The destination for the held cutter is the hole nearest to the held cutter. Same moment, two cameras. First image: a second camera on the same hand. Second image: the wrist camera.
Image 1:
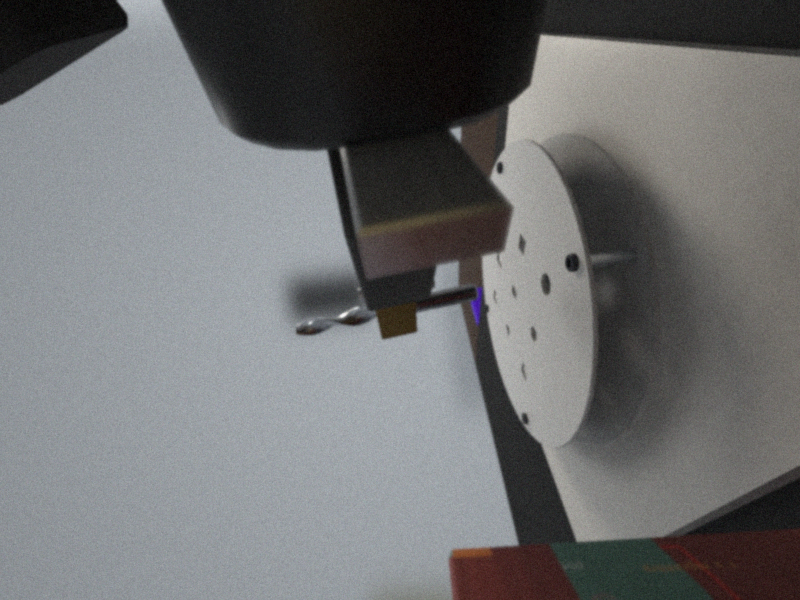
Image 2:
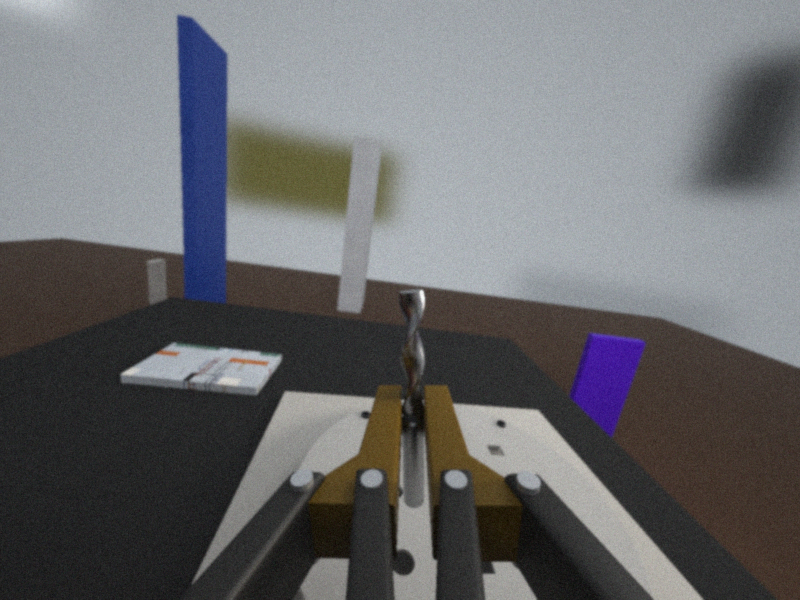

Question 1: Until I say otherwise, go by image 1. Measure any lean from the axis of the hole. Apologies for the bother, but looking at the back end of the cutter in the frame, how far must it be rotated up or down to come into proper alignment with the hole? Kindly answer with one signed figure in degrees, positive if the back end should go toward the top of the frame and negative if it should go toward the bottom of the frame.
+5.6°

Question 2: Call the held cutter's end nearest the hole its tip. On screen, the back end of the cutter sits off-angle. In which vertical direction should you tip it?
Up

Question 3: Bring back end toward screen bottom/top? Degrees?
Toward screen top, 5.6°

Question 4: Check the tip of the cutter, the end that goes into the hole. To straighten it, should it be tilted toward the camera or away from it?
Toward the camera

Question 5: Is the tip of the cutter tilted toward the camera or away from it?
away

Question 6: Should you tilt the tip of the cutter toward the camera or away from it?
toward

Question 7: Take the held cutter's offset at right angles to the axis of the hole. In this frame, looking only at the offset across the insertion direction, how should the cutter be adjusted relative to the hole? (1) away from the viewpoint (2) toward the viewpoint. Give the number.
1

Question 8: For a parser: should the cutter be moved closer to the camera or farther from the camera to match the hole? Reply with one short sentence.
It should be moved farther from the camera.

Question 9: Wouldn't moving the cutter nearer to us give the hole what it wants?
No
